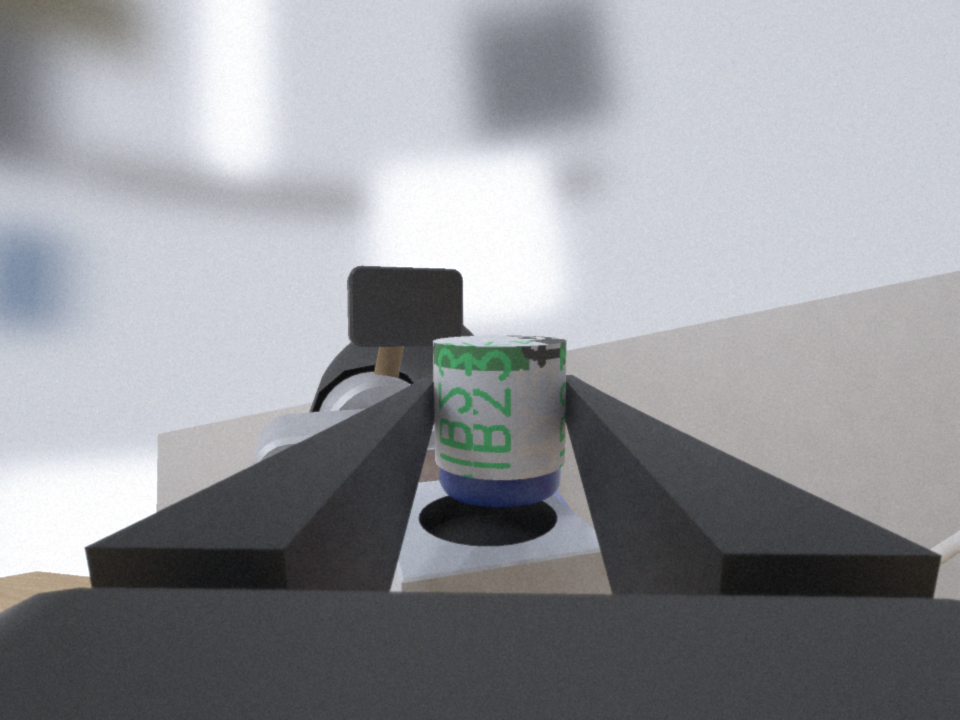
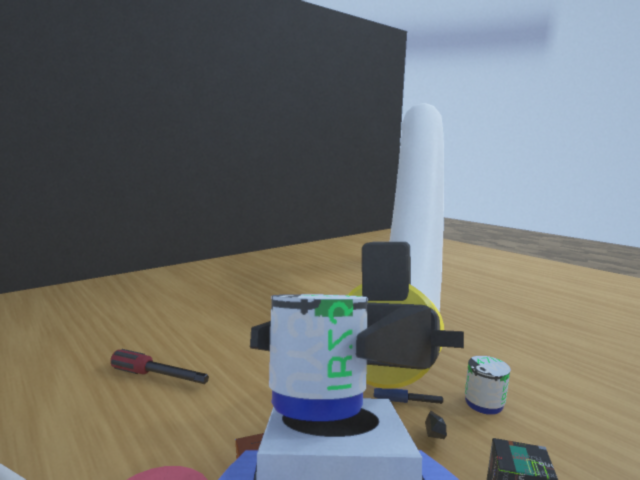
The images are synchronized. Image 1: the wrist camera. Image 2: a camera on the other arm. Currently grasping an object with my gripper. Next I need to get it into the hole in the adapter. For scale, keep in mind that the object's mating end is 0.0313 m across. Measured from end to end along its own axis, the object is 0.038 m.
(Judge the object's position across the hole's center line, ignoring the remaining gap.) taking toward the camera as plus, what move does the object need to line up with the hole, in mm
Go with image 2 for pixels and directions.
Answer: -5 mm
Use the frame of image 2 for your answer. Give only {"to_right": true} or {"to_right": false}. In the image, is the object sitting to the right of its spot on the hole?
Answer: {"to_right": false}
